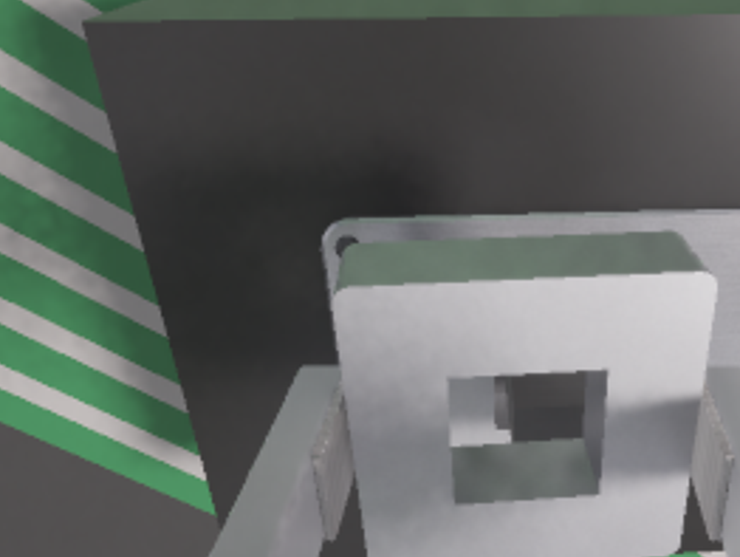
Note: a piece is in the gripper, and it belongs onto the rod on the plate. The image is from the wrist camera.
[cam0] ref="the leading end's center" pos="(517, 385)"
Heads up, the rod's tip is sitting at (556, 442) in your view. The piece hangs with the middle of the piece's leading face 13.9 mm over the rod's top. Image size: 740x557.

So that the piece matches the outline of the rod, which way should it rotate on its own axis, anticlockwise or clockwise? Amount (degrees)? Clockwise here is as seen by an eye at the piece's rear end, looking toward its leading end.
0°

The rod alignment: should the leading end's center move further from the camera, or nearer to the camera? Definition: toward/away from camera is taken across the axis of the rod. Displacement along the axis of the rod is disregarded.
Further

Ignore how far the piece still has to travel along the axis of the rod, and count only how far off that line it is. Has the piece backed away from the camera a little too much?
No

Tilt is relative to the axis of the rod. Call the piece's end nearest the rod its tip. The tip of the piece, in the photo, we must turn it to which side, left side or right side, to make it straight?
right

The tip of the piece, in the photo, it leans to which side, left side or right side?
left

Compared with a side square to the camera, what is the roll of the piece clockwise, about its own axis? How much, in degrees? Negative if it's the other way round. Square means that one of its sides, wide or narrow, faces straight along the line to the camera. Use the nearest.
10
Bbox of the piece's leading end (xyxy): [339, 229, 687, 516]
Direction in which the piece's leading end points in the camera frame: [-0.11, -0.55, 0.83]
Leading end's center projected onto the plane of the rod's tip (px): (511, 342)
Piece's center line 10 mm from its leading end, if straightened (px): (521, 422)
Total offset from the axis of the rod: 22 mm
